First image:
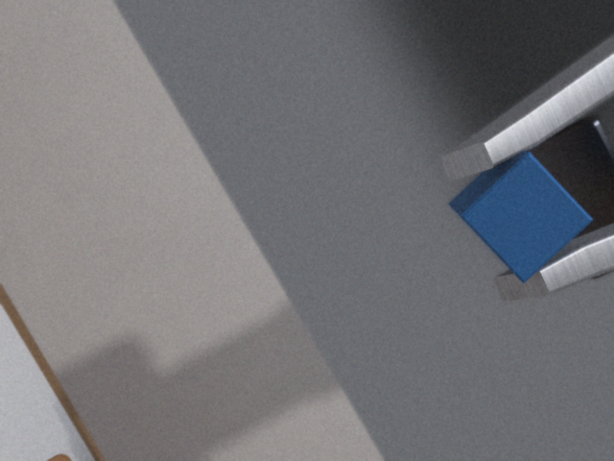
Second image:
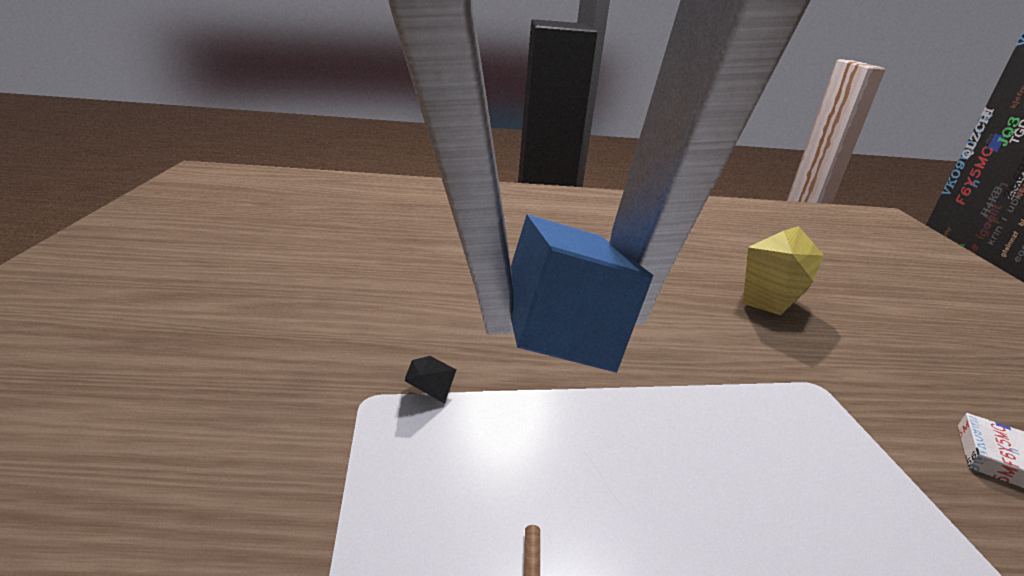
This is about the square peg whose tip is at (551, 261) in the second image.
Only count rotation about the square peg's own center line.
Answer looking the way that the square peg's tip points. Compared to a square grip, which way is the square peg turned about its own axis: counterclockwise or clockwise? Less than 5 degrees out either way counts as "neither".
clockwise

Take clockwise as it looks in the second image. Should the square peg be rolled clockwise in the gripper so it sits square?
no

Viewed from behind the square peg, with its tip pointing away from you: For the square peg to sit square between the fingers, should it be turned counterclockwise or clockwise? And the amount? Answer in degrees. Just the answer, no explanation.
19.4 degrees counterclockwise
